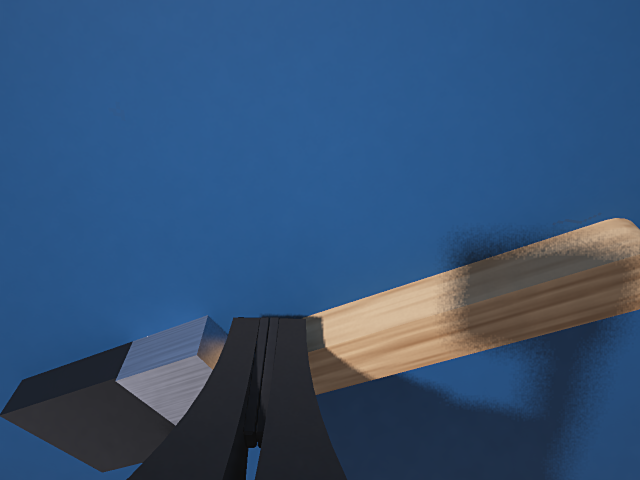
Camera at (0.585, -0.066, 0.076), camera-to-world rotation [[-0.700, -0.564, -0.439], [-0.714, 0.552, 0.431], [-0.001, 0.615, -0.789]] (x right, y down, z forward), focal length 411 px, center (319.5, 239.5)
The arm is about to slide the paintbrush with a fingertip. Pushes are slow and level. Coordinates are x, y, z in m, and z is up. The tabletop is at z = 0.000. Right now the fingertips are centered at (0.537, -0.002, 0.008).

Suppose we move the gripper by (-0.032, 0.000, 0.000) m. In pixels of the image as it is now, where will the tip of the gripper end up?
(355, 377)

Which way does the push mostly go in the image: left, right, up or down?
right

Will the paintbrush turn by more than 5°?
Yes.
